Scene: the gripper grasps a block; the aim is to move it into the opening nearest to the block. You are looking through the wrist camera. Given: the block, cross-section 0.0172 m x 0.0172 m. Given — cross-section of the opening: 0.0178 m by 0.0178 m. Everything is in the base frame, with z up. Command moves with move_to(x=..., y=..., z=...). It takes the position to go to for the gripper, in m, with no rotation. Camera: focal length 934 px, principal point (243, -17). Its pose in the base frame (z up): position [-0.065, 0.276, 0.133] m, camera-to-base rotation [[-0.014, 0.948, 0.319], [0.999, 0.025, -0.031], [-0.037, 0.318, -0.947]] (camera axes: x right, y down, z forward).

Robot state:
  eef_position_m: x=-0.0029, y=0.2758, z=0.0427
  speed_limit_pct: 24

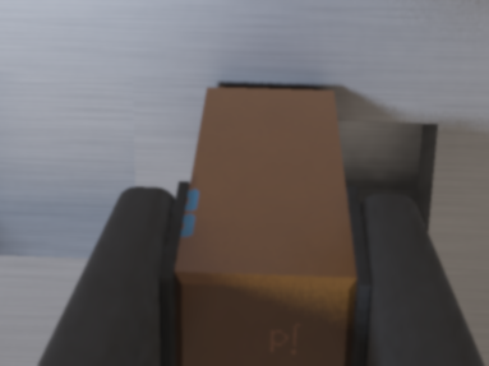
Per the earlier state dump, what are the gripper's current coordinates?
x=-0.0029, y=0.2758, z=0.0427
